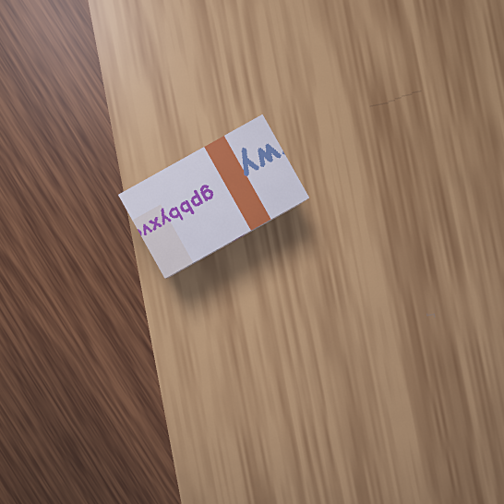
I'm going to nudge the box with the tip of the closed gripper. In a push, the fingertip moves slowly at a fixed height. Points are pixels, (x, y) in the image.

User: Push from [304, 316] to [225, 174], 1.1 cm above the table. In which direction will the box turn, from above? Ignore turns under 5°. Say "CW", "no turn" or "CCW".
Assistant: CCW
